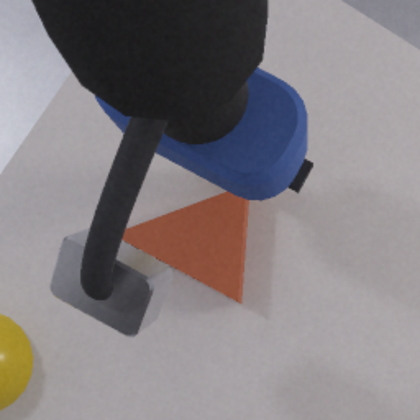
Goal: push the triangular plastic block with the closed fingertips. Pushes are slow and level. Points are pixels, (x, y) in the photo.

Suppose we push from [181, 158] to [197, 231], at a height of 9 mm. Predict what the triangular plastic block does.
It slides along with almost no turn.
